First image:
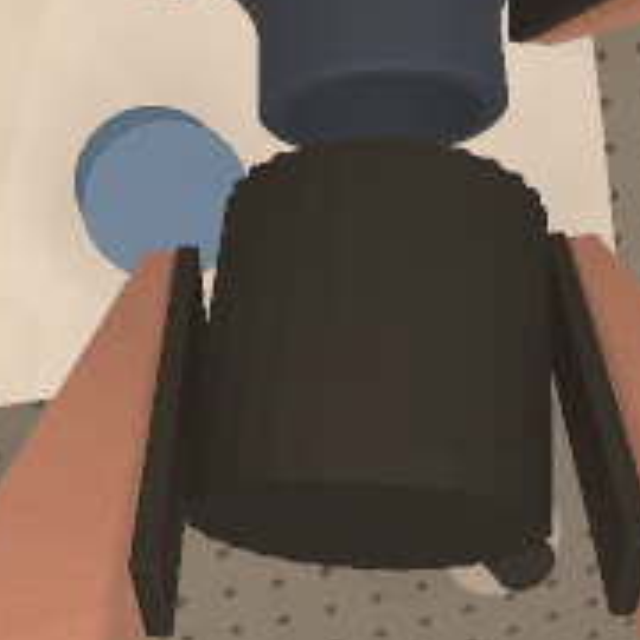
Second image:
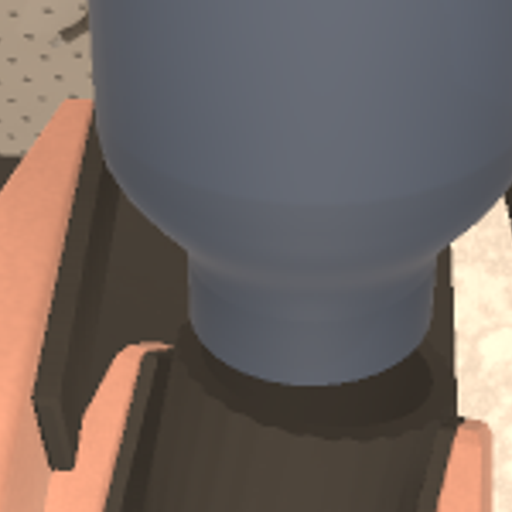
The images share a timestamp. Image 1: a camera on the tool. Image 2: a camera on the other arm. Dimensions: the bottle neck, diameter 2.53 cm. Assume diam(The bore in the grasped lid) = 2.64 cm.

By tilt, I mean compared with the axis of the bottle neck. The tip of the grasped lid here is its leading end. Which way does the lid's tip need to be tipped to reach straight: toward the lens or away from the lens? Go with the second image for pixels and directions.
Toward the lens, by 11°.
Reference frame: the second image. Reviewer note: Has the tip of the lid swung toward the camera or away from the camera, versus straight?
The tip has swung 11° away from the camera.
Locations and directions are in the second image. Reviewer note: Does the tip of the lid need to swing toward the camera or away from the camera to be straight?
The tip needs to swing 11° toward the camera.
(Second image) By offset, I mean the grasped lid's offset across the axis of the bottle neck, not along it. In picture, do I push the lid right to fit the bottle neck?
No
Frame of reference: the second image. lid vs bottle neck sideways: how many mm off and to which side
0.9 mm, right
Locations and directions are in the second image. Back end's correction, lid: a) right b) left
a
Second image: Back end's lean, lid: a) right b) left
b
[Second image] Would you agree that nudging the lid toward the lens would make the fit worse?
No
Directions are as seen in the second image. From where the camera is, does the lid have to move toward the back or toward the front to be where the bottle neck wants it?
front
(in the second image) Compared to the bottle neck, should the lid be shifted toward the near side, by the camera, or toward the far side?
Toward the near side, 3.0 mm.
